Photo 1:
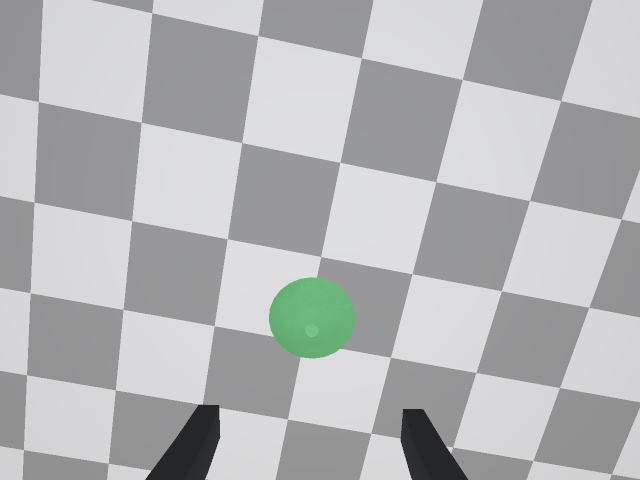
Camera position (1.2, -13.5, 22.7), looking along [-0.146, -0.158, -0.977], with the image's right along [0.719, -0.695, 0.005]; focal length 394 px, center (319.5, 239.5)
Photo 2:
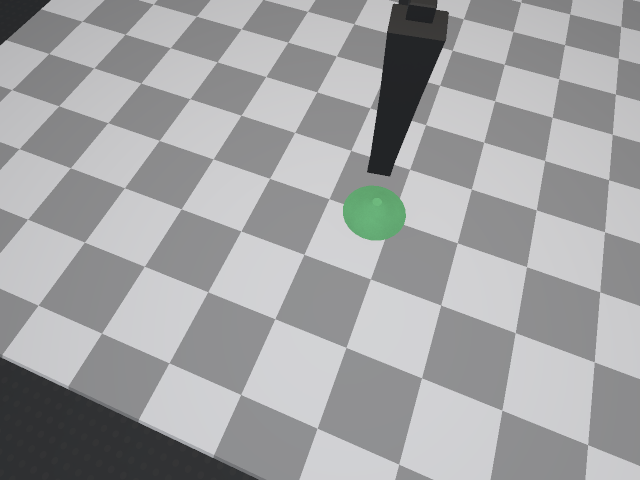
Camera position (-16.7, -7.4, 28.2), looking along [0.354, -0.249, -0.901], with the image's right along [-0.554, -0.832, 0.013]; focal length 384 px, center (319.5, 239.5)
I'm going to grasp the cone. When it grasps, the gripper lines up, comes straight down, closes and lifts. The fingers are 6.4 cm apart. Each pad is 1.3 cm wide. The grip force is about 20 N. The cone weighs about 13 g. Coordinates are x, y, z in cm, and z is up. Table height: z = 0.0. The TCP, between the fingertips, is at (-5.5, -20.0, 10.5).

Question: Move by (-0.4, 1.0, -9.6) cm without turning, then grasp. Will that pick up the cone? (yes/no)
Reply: no

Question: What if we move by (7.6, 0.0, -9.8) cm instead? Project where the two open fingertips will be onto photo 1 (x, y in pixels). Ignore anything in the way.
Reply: (353, 224) and (466, 227)

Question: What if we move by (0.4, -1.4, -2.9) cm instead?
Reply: (266, 390) and (415, 393)

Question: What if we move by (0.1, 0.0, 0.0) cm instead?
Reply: (220, 420) and (402, 424)

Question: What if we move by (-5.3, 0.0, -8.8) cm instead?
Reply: (194, 377) and (303, 379)

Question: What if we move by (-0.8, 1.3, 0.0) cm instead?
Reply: (177, 411) and (361, 415)

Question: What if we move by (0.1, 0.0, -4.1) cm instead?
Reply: (243, 359) and (384, 362)

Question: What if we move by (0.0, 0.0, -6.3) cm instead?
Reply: (249, 339) and (376, 342)

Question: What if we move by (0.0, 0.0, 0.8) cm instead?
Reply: (213, 437) and (406, 441)
